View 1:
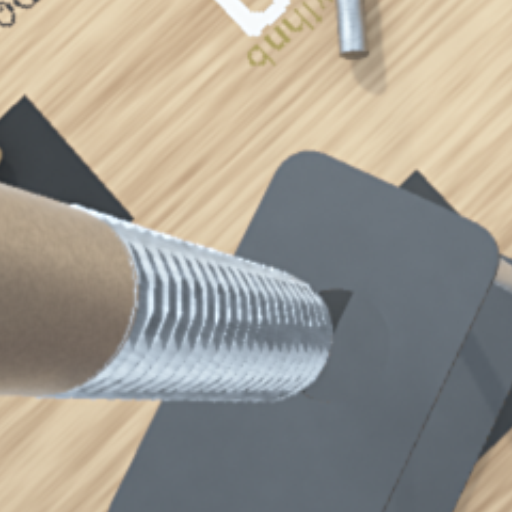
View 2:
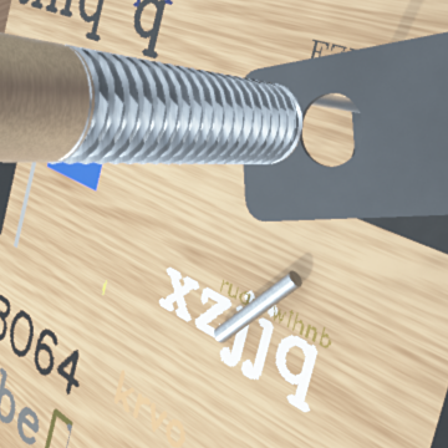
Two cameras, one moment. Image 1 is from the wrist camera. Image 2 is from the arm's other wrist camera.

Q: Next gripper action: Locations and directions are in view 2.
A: It's lined up and straight, so push it straight in.
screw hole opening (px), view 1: [334, 345]
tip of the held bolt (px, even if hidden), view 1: [273, 336]
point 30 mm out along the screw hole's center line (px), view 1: [271, 336]
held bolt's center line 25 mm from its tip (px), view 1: [202, 325]
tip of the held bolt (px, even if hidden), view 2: [270, 123]
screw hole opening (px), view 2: [330, 129]
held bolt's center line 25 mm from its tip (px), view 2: [201, 117]
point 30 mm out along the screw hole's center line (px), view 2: [267, 123]
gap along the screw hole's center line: 28.9 mm
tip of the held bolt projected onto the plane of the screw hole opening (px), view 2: [330, 130]
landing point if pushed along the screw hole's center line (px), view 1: [333, 345]
